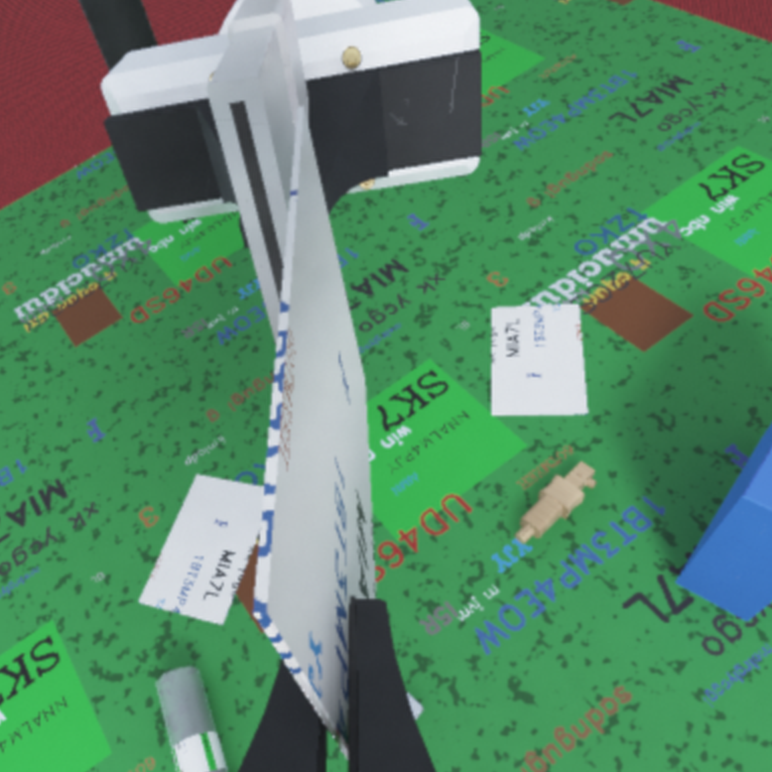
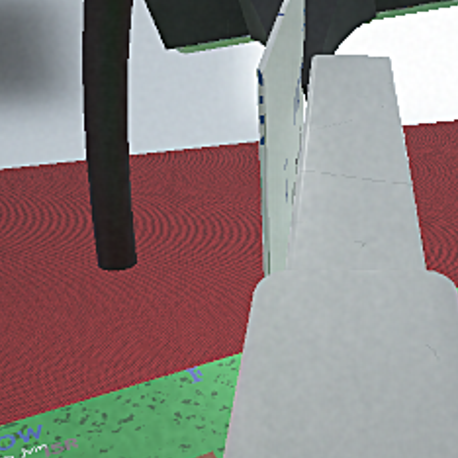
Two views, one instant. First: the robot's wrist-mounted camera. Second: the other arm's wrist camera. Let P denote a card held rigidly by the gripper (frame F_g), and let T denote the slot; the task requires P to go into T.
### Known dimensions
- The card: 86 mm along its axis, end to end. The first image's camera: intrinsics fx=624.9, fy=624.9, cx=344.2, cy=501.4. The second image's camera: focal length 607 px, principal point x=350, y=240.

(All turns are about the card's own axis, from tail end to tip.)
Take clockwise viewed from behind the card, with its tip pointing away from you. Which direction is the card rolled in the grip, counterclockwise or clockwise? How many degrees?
counterclockwise, 13 deg
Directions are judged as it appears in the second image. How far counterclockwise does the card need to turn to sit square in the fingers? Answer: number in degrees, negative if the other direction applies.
13
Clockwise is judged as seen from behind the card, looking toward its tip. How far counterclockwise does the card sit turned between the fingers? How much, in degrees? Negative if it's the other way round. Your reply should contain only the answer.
13
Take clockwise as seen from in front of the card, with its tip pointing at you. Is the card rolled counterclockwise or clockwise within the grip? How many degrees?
clockwise, 13 deg
